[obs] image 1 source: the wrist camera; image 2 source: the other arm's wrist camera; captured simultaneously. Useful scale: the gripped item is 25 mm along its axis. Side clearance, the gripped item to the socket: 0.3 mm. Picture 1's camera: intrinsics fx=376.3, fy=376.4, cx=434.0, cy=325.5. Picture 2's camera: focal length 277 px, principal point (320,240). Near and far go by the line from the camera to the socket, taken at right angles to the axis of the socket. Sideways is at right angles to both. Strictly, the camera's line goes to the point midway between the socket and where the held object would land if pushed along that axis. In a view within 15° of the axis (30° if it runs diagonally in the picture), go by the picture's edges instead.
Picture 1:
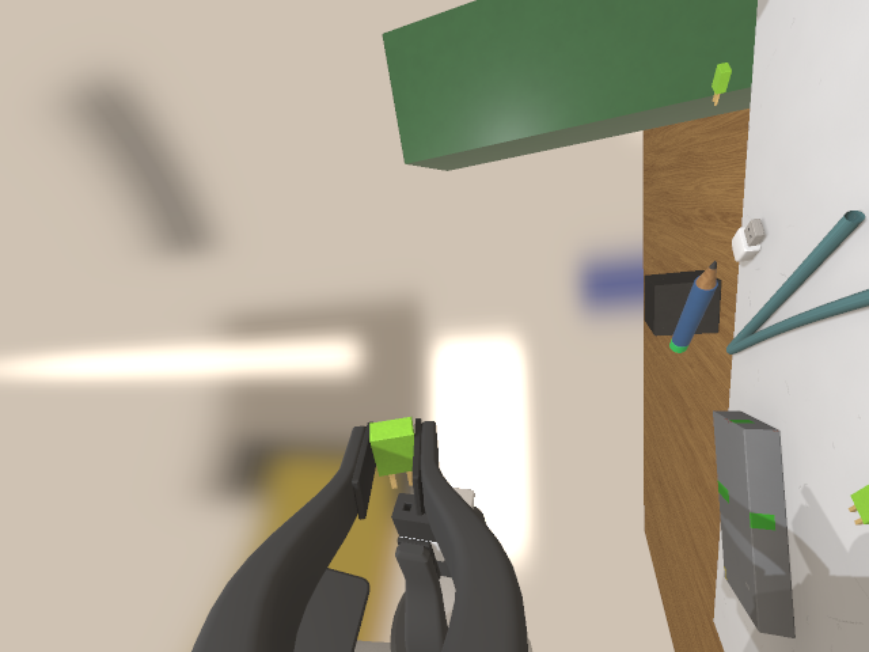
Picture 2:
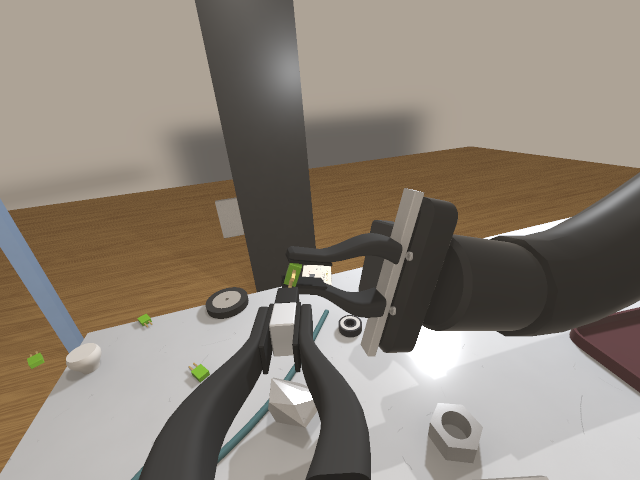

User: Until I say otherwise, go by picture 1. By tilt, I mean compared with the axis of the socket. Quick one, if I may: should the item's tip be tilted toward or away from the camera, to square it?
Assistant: Toward

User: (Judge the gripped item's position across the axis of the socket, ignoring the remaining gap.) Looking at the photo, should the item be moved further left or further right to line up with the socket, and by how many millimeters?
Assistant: Further right, 1.2 mm

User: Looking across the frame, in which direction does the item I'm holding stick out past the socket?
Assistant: To the left.

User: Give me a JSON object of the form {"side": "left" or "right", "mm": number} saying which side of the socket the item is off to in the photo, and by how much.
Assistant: {"side": "left", "mm": 1.2}

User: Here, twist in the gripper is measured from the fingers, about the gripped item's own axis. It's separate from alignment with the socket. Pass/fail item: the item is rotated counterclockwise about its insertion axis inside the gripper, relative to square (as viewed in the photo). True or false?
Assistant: True

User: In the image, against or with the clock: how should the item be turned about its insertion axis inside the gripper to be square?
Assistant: with the clock

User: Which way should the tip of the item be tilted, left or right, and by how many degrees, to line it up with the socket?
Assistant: Right, 4.2 degrees

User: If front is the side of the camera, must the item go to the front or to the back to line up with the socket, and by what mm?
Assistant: To the front, 0.8 mm.

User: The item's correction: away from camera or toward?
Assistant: Toward the camera.

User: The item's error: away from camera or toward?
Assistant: Away from the camera.

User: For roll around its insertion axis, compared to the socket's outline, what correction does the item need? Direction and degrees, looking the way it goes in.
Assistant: Clockwise 21.4°

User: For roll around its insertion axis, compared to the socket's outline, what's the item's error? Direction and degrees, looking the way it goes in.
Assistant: Counterclockwise 21.4°

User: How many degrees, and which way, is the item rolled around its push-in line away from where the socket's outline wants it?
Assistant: 21.4° counterclockwise.
